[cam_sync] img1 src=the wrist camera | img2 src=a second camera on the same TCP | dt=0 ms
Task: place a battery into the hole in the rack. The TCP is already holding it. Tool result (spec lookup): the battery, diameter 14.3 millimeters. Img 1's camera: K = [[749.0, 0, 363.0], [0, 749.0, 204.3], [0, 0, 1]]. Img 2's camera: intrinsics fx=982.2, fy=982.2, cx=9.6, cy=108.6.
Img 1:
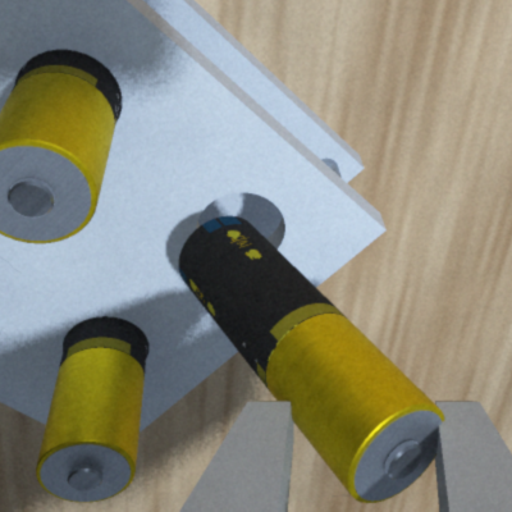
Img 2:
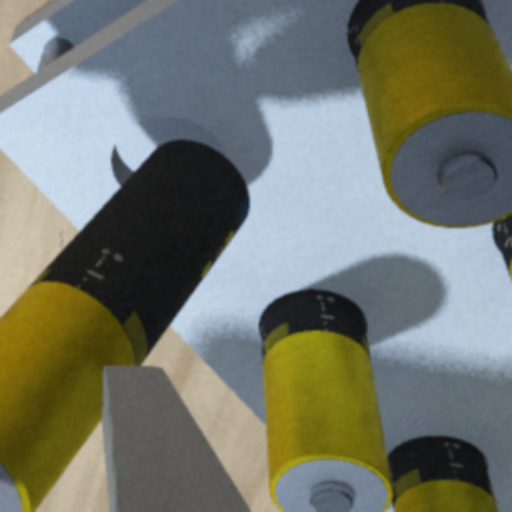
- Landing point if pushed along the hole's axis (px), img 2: (198, 162)
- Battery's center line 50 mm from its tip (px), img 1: (400, 456)

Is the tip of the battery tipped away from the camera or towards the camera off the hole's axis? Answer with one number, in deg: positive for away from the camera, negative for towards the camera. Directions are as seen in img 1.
3

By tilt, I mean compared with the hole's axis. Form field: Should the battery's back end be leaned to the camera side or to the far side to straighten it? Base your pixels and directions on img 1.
The back end should be leaned 3° to the far side.

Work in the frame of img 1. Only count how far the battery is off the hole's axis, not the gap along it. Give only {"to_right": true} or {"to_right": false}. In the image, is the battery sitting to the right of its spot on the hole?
{"to_right": false}
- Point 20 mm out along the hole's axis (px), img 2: (160, 266)
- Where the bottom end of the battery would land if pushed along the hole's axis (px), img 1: (218, 235)
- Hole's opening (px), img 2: (167, 164)
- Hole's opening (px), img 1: (241, 230)
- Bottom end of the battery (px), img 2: (197, 186)

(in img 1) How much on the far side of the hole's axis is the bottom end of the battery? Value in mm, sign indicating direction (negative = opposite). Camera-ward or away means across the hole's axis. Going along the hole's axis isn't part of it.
0.9
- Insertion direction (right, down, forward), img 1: [-0.17, -0.53, 0.83]
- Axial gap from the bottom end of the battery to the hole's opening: 5.2 mm
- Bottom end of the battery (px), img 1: (219, 253)
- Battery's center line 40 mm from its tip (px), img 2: (23, 400)
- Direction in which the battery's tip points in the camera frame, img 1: [-0.56, -0.43, 0.71]
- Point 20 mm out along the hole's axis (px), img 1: (246, 305)

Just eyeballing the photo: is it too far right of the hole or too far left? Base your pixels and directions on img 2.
It's too far right.

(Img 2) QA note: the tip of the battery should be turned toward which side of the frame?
Left
